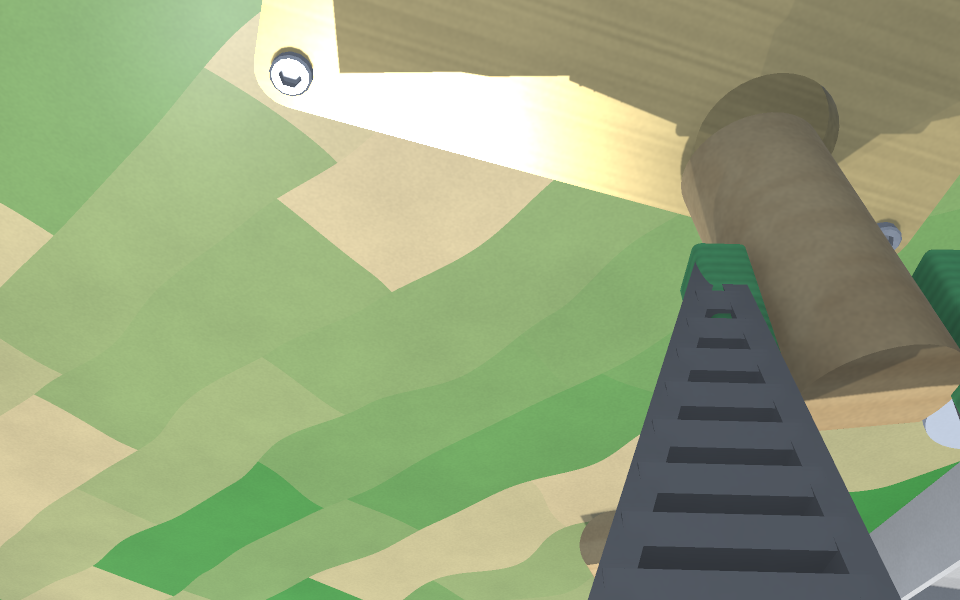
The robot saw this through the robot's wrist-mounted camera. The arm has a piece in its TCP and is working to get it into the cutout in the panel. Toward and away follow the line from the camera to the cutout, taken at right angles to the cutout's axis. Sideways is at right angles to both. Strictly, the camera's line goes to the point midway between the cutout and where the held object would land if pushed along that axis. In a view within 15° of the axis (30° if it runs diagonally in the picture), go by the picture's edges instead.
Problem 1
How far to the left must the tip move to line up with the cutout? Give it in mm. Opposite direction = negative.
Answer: -4.3
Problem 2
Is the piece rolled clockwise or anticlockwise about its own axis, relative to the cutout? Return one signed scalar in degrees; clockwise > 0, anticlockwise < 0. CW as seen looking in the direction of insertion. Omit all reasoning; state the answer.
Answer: -16
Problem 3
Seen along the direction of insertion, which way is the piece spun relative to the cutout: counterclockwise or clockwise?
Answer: It's spun counterclockwise.
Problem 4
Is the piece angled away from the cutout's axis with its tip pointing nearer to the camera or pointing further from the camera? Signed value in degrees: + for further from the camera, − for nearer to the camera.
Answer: -13
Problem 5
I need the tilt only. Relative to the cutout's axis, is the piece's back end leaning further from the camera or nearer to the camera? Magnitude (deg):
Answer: Further, 13°
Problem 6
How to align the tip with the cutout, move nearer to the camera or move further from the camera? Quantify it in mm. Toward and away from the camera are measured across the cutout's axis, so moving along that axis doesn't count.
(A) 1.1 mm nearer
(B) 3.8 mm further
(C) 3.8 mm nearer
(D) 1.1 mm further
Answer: A
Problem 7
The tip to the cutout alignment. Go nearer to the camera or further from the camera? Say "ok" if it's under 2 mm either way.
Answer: ok
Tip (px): (749, 170)
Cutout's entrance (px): (766, 142)
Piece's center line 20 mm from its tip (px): (799, 262)
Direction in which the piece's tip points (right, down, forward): [-0.12, -0.75, 0.65]
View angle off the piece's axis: 47°
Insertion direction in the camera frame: [-0.03, -0.60, 0.80]
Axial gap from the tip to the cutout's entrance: 2.3 mm
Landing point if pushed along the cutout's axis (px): (745, 163)
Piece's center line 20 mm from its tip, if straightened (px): (794, 239)
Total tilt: 13°
